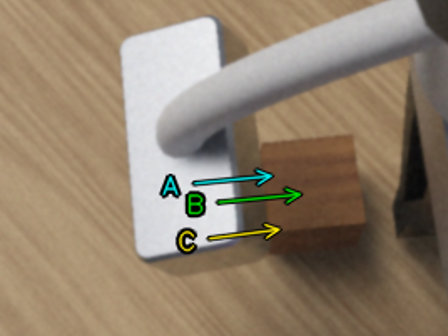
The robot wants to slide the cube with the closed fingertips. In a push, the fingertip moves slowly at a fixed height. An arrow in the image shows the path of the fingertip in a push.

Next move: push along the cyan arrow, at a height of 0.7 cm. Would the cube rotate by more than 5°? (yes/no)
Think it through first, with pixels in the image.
The push goes from (194, 183) to (270, 176).
In the image, it goes mostly right.
The center of mass is at (309, 195). Projected to the push's height, it's at (308, 203).
The push's line passes above the center of mass.
Pushing right, above the center of mass, turns it clockwise.
Answer: yes
